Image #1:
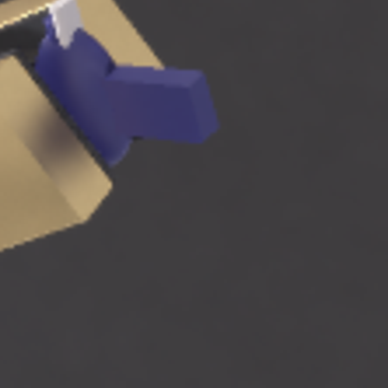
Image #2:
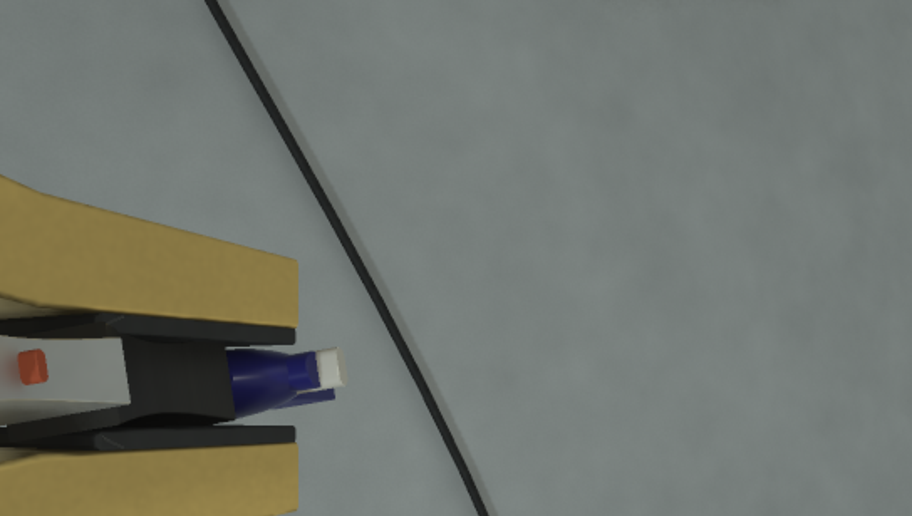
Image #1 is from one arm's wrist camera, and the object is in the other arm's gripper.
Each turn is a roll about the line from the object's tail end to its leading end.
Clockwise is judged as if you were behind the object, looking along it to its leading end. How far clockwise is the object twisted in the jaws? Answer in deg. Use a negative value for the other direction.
-9
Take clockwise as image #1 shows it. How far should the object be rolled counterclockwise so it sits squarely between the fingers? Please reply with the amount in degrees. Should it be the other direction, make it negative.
9
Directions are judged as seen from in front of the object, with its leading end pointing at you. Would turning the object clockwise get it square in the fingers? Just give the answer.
no
